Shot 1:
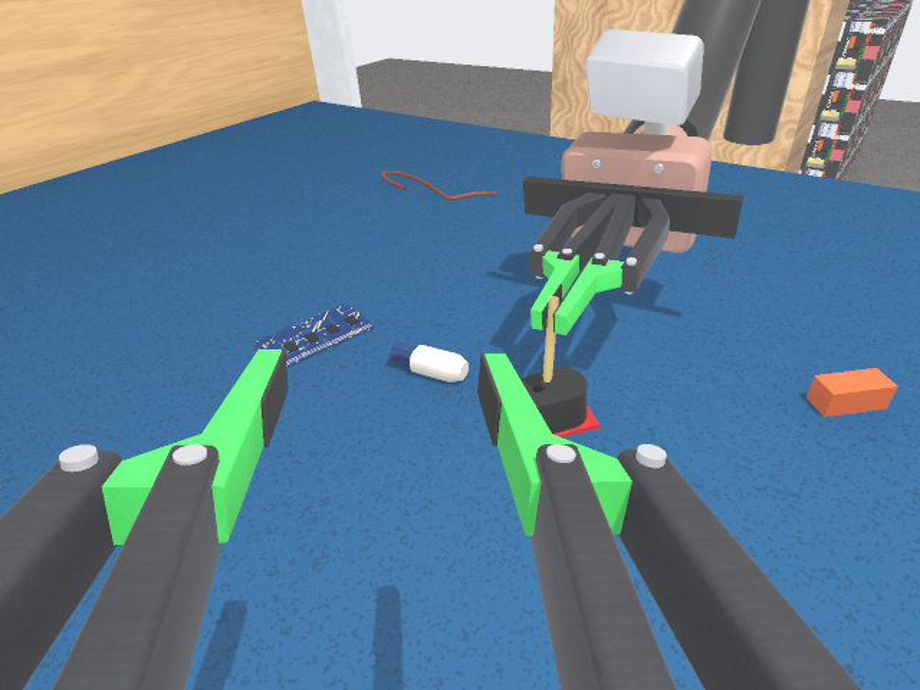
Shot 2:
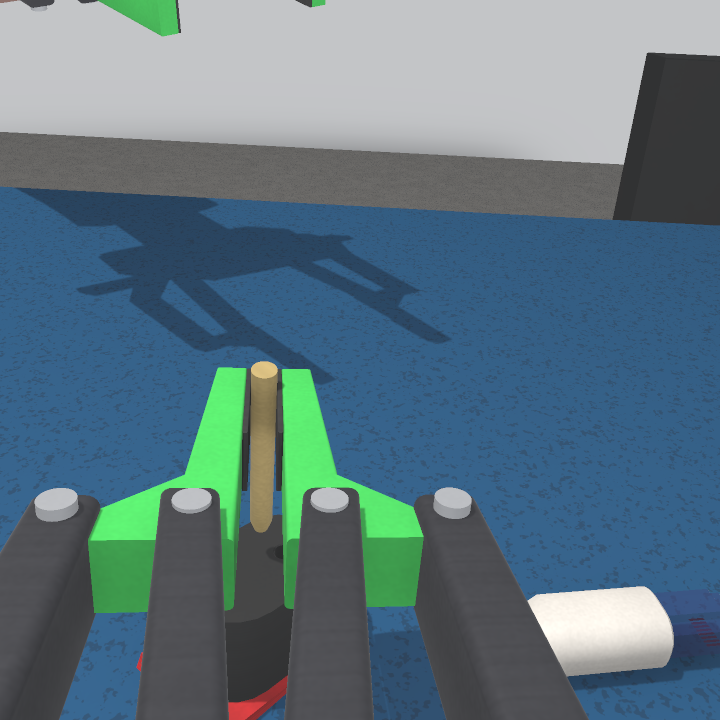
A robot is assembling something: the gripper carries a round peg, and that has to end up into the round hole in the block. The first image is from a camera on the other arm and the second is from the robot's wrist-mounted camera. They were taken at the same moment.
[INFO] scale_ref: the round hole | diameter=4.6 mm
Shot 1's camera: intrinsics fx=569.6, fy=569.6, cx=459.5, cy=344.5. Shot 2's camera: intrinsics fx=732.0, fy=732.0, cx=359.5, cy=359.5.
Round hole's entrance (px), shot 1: (537, 388)
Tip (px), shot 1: (547, 381)
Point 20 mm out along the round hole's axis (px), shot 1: (535, 356)
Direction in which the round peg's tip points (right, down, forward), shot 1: [-0.01, 0.91, 0.42]
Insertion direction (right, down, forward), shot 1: [0.13, 0.79, 0.60]
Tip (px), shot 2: (260, 526)
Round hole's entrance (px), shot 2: (285, 551)
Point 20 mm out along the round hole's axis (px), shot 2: (290, 468)
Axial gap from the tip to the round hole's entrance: 6.4 mm
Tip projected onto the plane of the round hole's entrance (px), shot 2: (259, 551)
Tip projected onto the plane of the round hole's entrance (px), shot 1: (547, 391)
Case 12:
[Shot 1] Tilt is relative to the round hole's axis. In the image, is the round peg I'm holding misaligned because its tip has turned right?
No
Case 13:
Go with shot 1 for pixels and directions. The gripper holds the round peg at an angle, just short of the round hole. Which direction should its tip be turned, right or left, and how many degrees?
Right, 7 degrees
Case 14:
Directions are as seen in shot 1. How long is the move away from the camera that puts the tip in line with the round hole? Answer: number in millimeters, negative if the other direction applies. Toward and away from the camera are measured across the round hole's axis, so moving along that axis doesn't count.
1.9
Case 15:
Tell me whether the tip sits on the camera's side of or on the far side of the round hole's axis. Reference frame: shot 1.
Camera's side
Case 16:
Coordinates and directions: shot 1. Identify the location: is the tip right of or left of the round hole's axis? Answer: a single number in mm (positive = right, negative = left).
4.8
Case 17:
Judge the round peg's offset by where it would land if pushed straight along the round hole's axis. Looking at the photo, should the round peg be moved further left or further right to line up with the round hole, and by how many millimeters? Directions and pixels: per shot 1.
Further left, 4.8 mm
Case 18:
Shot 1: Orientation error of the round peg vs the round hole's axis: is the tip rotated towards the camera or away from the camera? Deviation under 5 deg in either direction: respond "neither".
Towards
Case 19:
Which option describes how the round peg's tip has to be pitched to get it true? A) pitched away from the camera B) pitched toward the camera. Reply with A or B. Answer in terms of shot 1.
A
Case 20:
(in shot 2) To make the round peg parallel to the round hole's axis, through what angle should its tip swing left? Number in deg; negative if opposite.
0
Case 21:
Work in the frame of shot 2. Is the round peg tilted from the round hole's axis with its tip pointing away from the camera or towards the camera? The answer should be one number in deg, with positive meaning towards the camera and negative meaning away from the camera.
-15
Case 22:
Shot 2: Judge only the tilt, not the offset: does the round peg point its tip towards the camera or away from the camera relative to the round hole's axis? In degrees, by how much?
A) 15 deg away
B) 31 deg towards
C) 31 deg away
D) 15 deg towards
A
